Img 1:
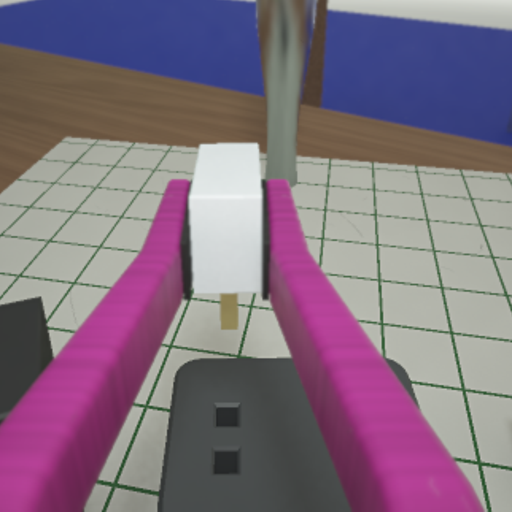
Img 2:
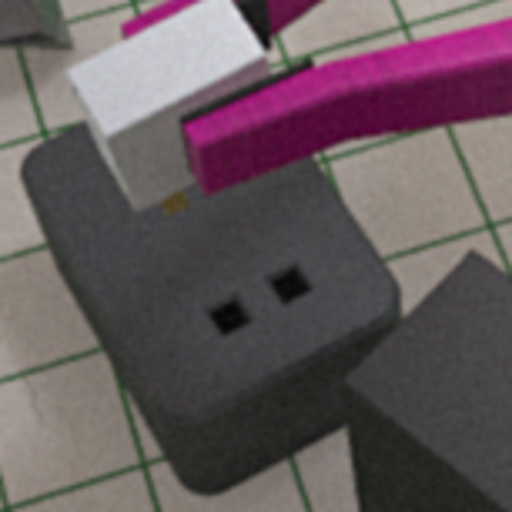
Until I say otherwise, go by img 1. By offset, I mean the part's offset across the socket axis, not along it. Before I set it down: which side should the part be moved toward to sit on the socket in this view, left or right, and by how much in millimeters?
Left, 2 millimeters
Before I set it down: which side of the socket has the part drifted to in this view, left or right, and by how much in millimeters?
Right, 2 millimeters
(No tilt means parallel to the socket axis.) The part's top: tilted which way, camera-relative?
Away from the camera.
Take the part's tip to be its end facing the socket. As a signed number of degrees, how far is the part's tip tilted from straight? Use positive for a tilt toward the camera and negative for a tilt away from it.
+3°
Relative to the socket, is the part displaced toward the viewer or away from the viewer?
Away from the viewer
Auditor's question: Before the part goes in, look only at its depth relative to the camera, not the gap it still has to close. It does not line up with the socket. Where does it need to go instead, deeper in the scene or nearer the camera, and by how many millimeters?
Nearer the camera, 4 mm
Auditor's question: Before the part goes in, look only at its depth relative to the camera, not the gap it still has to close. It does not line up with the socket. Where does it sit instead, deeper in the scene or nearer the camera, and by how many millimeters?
Deeper in the scene, 4 mm
